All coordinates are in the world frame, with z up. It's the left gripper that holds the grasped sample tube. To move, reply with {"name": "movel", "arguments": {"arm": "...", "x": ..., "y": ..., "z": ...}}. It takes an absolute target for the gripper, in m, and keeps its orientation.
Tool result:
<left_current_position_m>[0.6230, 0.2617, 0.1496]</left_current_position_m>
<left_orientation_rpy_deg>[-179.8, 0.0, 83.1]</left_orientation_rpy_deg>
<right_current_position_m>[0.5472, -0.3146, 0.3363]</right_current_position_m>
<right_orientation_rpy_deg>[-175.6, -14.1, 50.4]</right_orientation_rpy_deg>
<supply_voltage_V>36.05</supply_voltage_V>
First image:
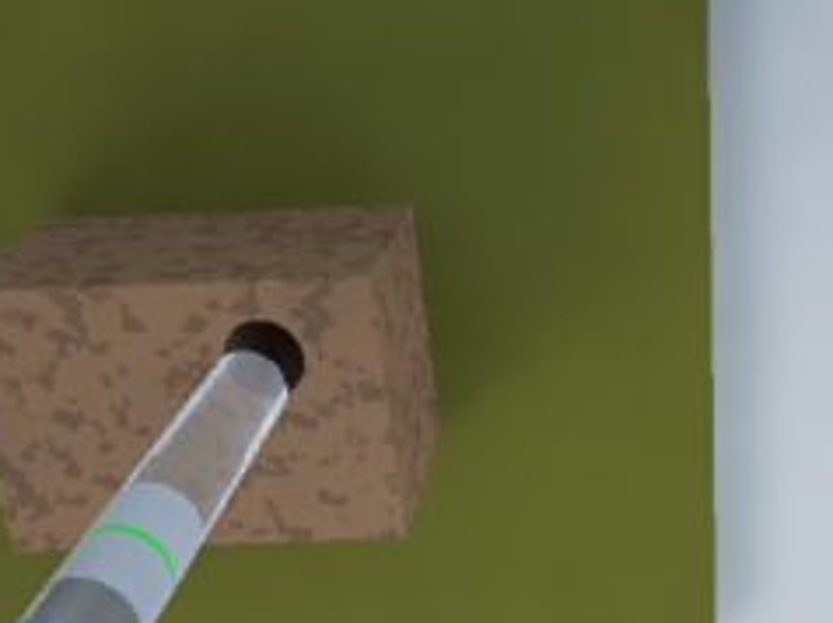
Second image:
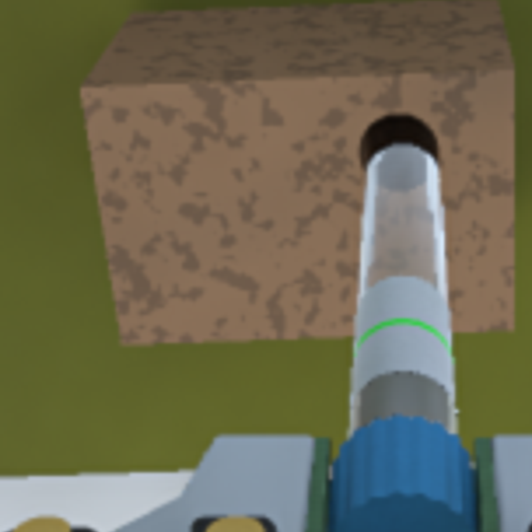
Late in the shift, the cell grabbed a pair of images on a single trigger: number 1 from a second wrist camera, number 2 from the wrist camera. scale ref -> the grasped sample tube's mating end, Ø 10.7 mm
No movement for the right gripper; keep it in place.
{"name": "movel", "arguments": {"arm": "right", "x": 0.5472, "y": -0.3146, "z": 0.3363}}
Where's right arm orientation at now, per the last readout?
[-175.6, -14.1, 50.4]
